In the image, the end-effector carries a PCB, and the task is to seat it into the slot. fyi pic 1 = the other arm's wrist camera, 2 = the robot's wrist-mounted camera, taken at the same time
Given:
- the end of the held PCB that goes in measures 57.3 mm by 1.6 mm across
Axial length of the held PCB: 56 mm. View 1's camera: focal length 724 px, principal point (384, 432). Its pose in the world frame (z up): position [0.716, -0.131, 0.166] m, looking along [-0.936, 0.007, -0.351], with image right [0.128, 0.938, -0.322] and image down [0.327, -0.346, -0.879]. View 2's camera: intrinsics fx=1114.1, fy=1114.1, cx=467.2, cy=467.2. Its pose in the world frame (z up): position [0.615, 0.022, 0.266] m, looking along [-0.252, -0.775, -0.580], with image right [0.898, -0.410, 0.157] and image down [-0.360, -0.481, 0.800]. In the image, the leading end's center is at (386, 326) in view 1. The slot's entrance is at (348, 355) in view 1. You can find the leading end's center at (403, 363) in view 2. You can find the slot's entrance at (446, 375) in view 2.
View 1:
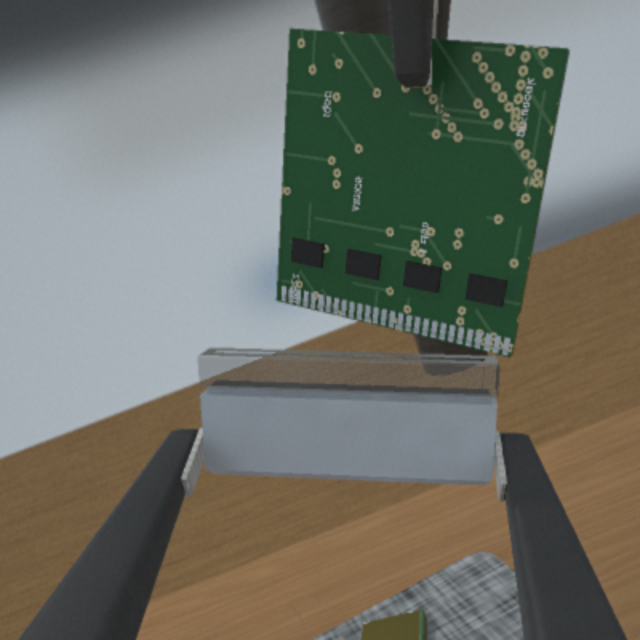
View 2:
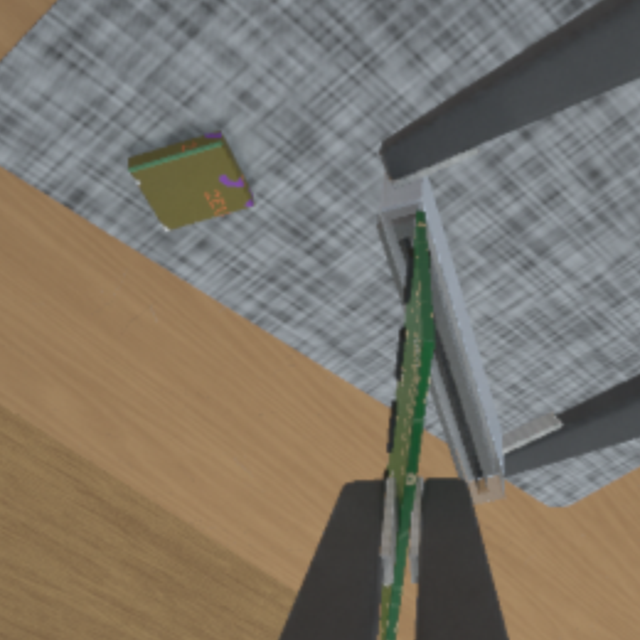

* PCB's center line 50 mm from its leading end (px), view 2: (404, 506)

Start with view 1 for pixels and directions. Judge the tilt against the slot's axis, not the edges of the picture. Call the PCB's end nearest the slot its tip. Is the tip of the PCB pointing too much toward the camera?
No

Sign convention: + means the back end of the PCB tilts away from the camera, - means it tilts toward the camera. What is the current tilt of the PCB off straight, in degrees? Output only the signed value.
-4.7

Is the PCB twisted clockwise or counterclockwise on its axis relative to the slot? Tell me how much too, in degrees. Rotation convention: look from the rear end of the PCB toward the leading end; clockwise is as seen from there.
clockwise, 22.4°

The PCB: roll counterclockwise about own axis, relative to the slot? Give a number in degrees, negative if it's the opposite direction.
-22.4
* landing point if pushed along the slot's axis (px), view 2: (404, 348)
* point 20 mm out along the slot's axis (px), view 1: (348, 260)

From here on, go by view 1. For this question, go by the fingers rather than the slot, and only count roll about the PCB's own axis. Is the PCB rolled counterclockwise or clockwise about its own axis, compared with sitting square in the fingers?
clockwise
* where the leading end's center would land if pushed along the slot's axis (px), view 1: (386, 350)

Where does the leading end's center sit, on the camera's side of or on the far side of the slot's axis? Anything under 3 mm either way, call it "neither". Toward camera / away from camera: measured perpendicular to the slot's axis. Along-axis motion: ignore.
far side
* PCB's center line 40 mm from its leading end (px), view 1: (409, 130)

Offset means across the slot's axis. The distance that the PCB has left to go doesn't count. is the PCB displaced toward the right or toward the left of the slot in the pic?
toward the right

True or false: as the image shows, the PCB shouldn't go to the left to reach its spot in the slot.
False
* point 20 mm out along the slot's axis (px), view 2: (445, 435)

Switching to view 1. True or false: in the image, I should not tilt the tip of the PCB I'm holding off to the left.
True

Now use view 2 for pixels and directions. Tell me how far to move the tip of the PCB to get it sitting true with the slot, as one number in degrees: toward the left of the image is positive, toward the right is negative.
-2.2°

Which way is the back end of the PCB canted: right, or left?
It's canted right.
